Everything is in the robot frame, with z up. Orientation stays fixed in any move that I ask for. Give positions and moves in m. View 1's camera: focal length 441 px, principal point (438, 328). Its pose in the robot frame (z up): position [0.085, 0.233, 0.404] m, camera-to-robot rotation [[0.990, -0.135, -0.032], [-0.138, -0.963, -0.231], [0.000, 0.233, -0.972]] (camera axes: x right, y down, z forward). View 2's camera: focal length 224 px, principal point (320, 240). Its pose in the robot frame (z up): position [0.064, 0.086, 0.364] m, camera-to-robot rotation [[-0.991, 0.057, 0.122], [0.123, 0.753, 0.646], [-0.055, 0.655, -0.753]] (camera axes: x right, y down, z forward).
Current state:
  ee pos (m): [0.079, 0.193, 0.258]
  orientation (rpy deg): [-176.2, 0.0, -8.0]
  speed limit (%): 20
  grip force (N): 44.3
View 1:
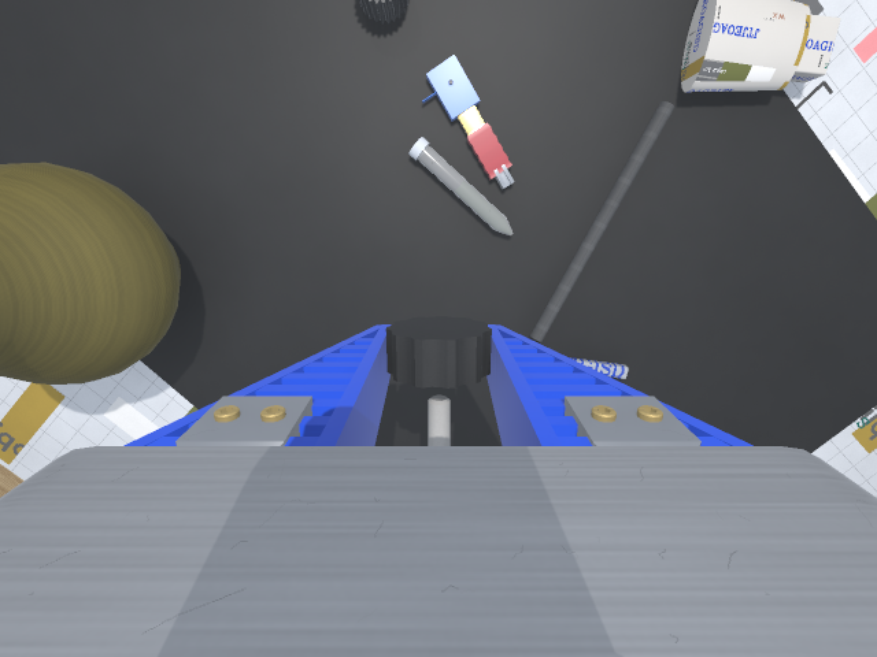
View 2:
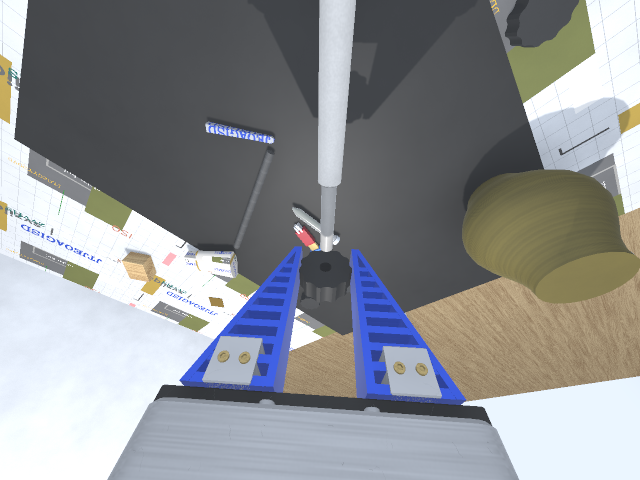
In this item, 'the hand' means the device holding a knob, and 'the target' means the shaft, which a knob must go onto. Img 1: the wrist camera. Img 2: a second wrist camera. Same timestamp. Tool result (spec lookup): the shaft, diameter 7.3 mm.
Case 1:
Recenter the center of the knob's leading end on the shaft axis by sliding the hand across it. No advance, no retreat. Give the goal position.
[0.079, 0.193, 0.254]
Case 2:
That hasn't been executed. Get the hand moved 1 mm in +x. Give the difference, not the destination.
[0.001, 0.000, 0.000]
